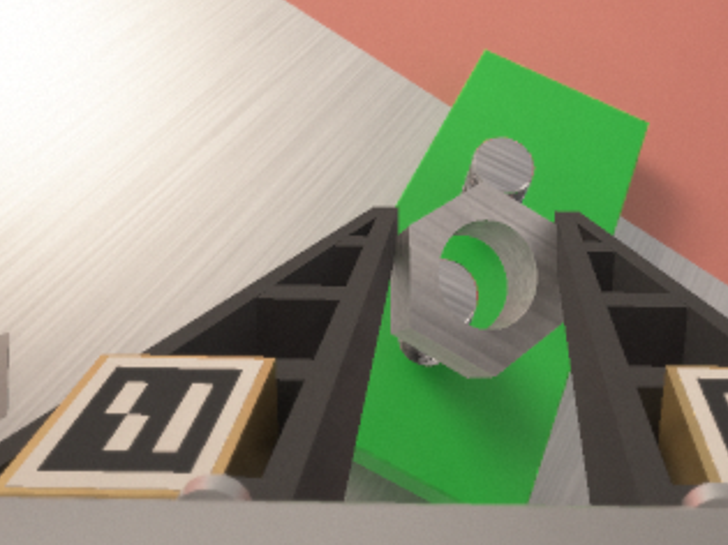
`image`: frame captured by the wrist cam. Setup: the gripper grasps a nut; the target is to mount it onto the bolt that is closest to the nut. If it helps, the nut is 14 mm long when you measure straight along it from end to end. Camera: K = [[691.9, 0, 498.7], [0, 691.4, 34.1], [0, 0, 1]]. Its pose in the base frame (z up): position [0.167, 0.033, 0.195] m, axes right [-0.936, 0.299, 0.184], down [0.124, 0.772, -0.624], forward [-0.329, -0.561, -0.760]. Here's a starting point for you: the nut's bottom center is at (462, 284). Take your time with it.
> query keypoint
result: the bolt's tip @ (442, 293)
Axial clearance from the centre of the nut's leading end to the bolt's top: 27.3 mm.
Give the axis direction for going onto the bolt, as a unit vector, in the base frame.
[0.00, 0.00, -1.00]
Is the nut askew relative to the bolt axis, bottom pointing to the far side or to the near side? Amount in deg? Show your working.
Bottom at (462, 284)
10 mm back along its center line: (481, 276)
If it were straight, that would be at (471, 262)
The difference has a component of 7.8 px to the near side
At about 5.96 px/mm, that's 7.8 / 5.96 = 1.3 mm
Its back end leans asin(1.3 / 10) = 7° that way, so its bottom points to the far side
So: far side, 7°
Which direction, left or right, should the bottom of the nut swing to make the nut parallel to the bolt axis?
right
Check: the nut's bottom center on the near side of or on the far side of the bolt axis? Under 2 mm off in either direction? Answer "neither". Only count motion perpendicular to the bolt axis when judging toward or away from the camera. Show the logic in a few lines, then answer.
Bottom at (462, 284), bolt at (442, 293)
Gap along the axis ≈ 27.3 mm
Pushed straight on, it lands at (443, 330)
Its miss has a component of 33.7 px to the near side
Scale that way ≈ 4.9 px/mm
Offset = 33.7 / 4.9 = 6.9 mm
So: near side
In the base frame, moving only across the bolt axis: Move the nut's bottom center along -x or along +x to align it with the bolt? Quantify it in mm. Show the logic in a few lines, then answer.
Move right ≈ -3.0 mm, along [-0.80, 0.59, 0.00]
Move to the far side ≈ 6.9 mm, along [-0.59, -0.80, 0.00]
x: -3.0 × -0.8 + 6.9 × -0.59 = -1.7 mm
So: -x, 1.7 mm
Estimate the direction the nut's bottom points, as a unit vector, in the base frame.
[0.11, -0.24, -0.97]
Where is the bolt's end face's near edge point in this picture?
(429, 326)
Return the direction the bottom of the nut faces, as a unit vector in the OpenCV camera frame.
[-0.35, 0.43, 0.83]
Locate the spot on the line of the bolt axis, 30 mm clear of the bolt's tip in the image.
(463, 236)
